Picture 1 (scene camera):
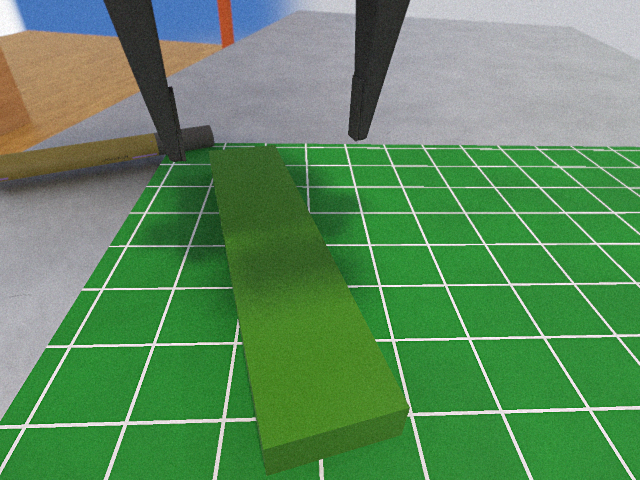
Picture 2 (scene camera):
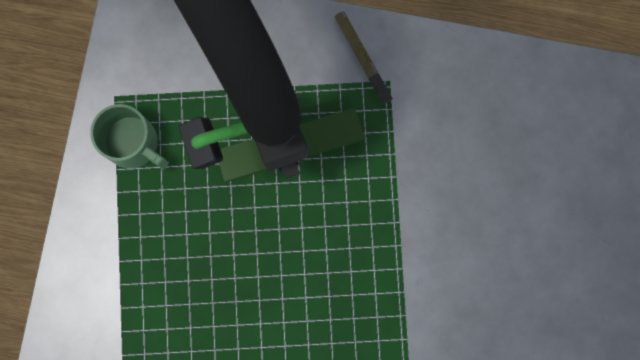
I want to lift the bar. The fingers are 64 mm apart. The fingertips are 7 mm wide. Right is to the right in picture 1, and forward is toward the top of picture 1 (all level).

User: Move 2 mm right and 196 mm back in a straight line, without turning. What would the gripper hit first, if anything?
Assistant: The mug
